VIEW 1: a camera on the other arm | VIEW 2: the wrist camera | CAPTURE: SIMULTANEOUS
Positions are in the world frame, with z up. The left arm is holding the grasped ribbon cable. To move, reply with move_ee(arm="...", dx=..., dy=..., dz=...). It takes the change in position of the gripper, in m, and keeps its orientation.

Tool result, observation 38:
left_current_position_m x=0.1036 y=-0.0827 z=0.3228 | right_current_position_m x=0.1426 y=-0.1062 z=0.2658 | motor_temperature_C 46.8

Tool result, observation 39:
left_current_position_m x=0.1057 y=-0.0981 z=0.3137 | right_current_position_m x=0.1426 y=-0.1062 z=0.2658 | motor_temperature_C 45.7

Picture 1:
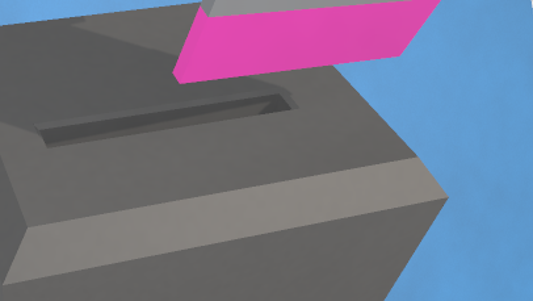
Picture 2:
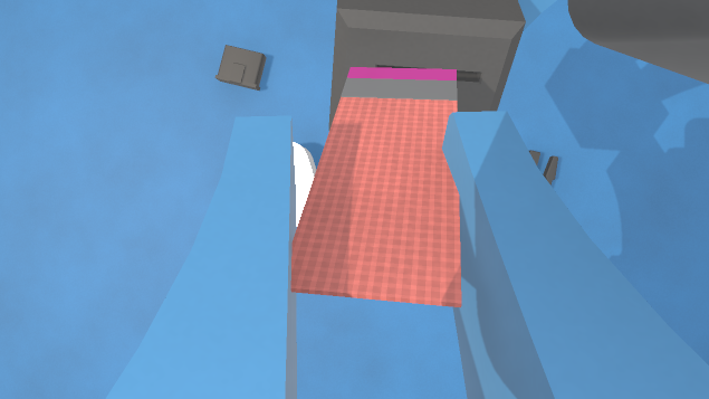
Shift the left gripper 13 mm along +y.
move_ee(arm="left", dx=0.0000, dy=0.0130, dz=0.0000)

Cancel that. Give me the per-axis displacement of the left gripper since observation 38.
x=0.0021 y=-0.0154 z=-0.0091
